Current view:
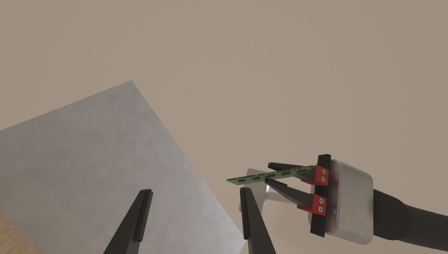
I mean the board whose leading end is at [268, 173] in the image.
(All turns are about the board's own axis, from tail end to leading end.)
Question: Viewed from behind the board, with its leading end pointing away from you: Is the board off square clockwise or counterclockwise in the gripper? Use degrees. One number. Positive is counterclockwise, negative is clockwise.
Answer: -23.4

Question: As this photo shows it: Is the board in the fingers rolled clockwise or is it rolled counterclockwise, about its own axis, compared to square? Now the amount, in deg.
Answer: 23.4° counterclockwise

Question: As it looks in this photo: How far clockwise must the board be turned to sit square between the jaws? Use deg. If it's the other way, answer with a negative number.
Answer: 23.4

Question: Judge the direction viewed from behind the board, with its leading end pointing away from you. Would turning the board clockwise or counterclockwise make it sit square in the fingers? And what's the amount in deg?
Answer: 23.4° counterclockwise
